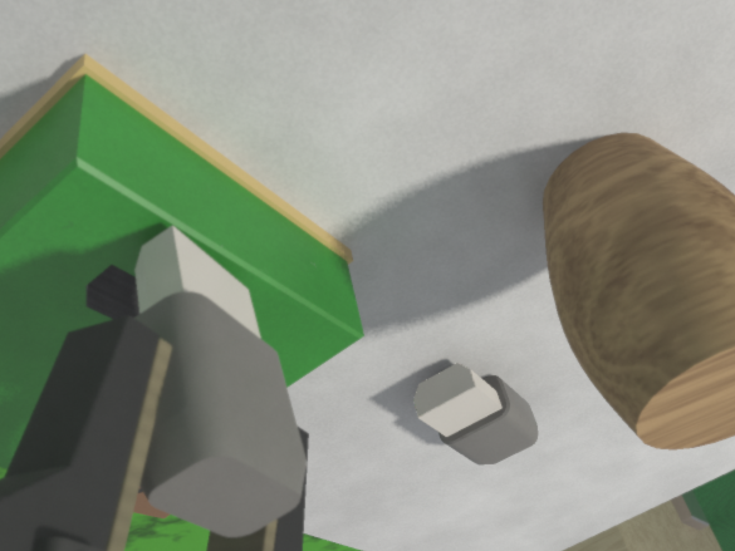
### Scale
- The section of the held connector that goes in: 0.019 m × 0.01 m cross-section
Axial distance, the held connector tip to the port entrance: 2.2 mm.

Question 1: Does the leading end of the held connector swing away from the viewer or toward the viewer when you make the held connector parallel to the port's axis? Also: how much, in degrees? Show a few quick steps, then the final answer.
If it were straight, the held connector would be seen about 46° from end-on
It's seen about 42° from end-on
Its rear end leans 46 - 42 = 4° toward the viewer, so its leading end points away from the viewer
So: toward, 4°
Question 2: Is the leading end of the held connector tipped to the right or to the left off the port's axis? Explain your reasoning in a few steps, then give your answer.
Leading end at (188, 274)
30 mm back along its center line: (214, 417)
If it were straight, that would be at (194, 428)
The difference has a component of 19.3 px to the right
At about 7.5 px/mm, that's 19.3 / 7.5 = 2.6 mm
Its rear end leans asin(2.6 / 30) = 5° that way, so its leading end points to the left
So: left
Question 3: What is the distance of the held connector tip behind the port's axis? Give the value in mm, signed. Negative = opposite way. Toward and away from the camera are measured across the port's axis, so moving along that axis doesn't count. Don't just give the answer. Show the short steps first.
Leading end at (188, 274), port at (141, 307)
Gap along the axis ≈ 2.2 mm
Pushed straight in, it lands at (187, 265)
Its miss has a component of 42.2 px toward the viewer
Scale that way ≈ 4.04 px/mm
Offset = 42.2 / 4.04 = 10.4 mm
So: -10.4
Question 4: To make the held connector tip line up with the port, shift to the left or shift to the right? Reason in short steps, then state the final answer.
Leading end at (188, 274), port at (141, 307)
Gap along the axis ≈ 2.2 mm
Pushed straight in, it lands at (187, 265)
Its miss has a component of 46.8 px to the right
Scale that way ≈ 6.23 px/mm
Offset = 46.8 / 6.23 = 7.5 mm
So: left
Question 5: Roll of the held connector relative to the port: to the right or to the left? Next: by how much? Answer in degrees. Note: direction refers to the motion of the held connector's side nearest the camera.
right, 10°
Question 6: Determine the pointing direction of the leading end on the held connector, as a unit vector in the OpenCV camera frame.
[-0.32, -0.70, 0.64]
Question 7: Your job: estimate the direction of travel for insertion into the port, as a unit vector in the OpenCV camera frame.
[-0.23, -0.75, 0.62]
